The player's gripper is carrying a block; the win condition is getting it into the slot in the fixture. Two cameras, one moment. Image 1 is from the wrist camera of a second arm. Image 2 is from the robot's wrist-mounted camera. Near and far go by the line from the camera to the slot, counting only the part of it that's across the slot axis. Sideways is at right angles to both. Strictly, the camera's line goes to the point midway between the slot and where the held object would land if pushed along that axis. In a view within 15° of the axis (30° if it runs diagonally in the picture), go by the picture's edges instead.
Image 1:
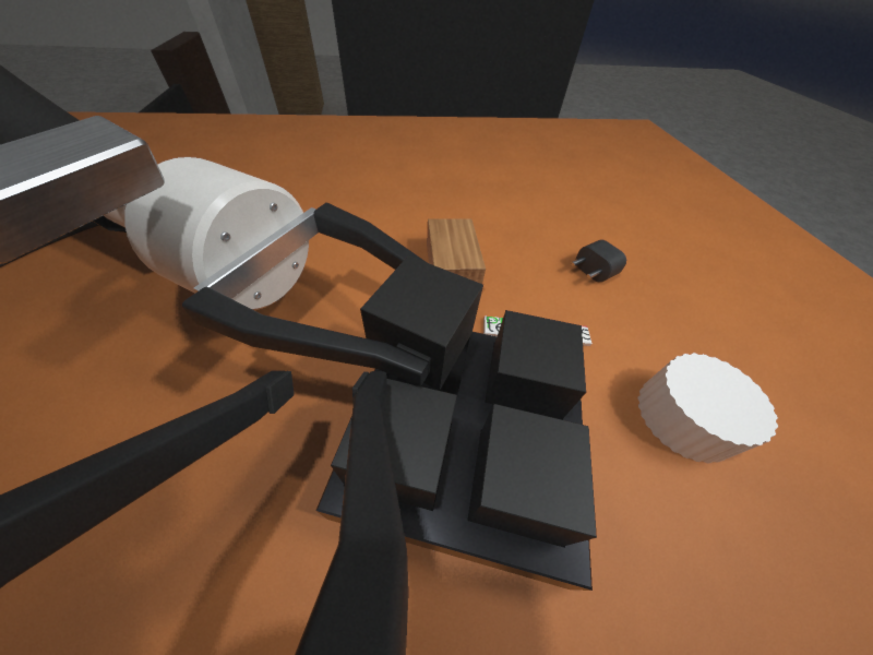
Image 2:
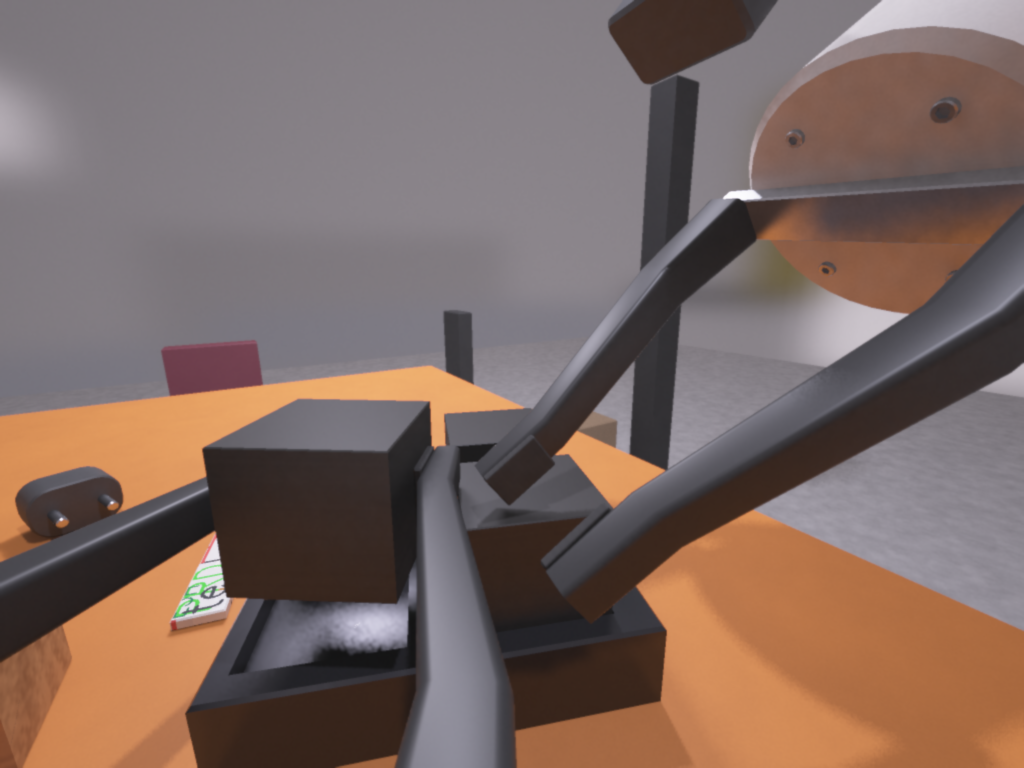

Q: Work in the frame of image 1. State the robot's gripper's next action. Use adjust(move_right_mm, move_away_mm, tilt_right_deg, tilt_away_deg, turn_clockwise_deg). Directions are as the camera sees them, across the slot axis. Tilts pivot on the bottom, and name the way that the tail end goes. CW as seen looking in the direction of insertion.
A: adjust(4.5, 4.7, 0, 1, -14)

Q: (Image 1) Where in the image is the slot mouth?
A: (429, 356)

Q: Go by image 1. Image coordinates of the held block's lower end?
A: (422, 344)

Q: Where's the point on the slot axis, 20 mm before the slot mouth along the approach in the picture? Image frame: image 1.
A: (430, 338)

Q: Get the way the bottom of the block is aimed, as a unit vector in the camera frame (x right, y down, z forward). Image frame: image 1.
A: [-0.06, 0.61, 0.79]

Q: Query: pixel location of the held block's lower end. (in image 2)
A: (346, 550)

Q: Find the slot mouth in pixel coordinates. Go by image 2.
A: (335, 602)

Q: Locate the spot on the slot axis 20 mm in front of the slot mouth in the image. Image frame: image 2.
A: (328, 545)

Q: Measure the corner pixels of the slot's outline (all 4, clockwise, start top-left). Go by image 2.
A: (279, 566), (410, 551), (406, 646), (227, 675)

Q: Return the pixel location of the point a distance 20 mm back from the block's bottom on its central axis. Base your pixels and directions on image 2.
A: (340, 488)

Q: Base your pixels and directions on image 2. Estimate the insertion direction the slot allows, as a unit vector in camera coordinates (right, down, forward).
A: [0.01, 0.97, 0.24]

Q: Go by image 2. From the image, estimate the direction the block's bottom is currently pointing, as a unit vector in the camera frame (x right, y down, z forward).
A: [-0.01, 0.97, 0.23]

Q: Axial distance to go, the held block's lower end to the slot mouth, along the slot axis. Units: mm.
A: 19.9 mm

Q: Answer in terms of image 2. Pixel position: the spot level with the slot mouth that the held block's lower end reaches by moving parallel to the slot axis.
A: (352, 607)

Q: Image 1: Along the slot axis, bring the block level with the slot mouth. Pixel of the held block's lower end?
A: (422, 362)
